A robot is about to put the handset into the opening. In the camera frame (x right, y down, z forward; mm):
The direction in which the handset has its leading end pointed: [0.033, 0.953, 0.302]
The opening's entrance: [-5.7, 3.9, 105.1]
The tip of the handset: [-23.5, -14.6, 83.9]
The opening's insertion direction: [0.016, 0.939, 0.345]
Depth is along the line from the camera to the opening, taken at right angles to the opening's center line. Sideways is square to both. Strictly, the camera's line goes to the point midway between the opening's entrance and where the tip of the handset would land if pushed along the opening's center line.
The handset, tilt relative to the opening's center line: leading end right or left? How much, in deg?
Right, 1°
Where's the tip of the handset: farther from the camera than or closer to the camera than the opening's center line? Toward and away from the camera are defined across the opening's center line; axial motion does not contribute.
Closer
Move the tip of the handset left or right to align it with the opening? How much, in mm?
Right, 19 mm
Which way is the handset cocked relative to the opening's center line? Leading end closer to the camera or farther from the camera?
Closer
